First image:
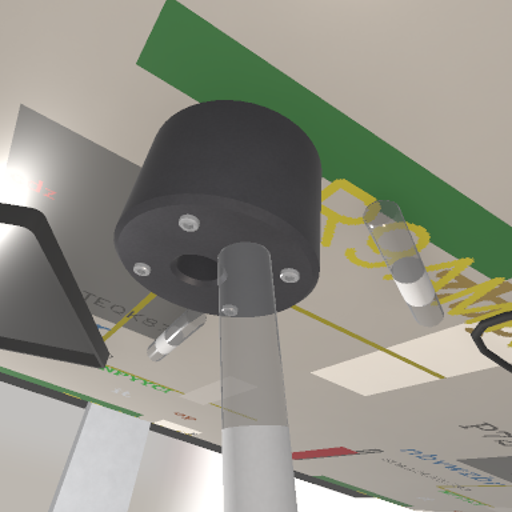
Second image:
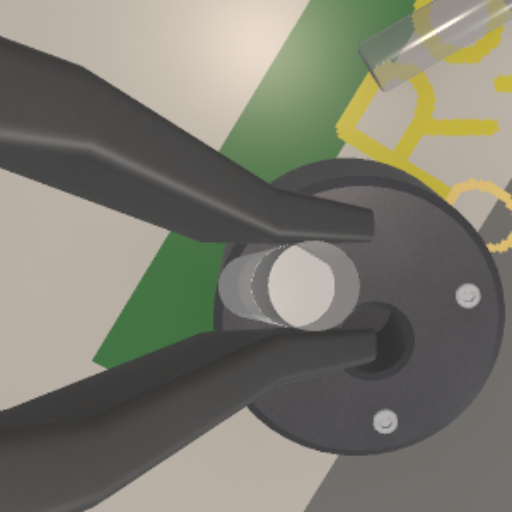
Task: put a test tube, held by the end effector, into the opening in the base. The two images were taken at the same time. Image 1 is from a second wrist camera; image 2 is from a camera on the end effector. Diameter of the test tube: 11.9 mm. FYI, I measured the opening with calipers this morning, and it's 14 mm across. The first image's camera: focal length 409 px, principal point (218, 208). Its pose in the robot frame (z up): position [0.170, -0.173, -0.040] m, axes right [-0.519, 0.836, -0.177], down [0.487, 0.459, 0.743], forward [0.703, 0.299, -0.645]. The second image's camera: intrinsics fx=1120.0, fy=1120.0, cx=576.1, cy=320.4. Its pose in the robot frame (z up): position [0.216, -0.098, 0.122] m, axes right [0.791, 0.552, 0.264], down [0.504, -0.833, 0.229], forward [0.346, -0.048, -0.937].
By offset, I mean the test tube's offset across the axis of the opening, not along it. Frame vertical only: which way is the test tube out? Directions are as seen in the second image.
Toward the top
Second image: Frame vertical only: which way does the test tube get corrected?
Toward the bottom
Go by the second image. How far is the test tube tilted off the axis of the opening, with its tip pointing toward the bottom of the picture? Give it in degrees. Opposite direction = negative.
11
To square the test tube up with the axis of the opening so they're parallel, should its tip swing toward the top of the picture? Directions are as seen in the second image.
Yes
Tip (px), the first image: (243, 253)
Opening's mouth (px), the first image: (198, 271)
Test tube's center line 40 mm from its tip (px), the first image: (257, 461)
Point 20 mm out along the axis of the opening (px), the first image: (182, 337)
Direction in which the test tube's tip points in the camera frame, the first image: [-0.02, -0.83, 0.56]
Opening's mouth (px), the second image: (373, 341)
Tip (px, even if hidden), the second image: (250, 286)
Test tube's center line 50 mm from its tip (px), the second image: (291, 286)
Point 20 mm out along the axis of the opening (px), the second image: (383, 367)
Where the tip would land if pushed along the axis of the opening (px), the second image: (251, 278)
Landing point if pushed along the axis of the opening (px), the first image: (248, 226)
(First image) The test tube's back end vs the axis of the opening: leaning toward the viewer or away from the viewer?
Away
